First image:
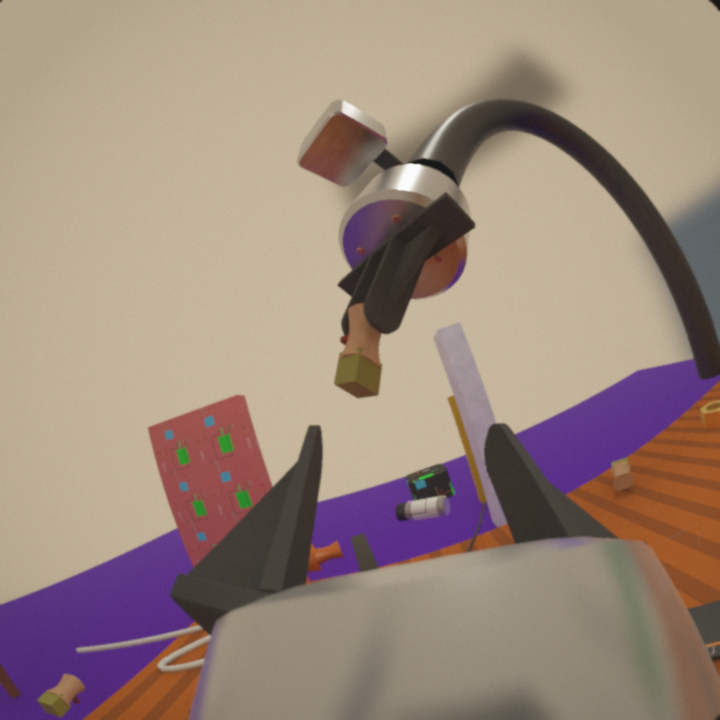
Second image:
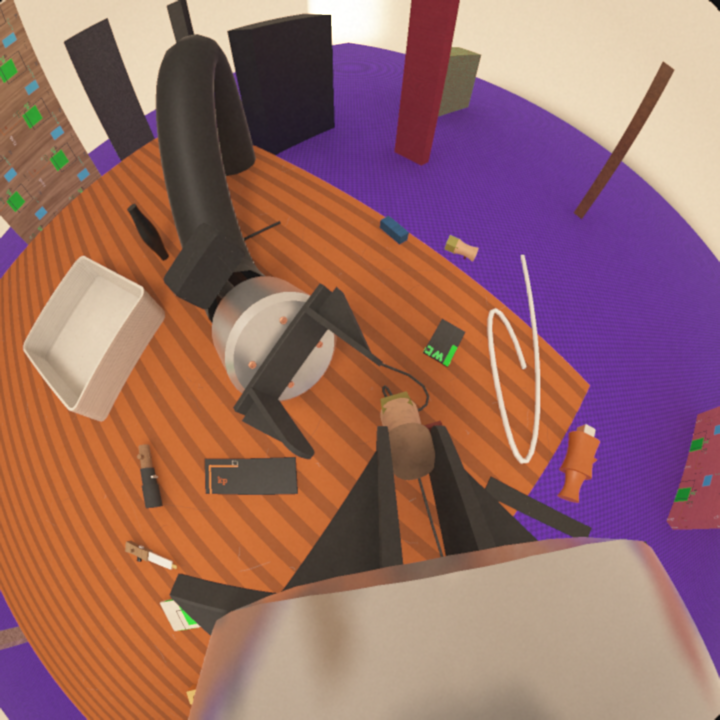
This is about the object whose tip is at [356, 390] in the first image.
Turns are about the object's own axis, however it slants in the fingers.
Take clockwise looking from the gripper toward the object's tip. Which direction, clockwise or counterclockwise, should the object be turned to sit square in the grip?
Clockwise
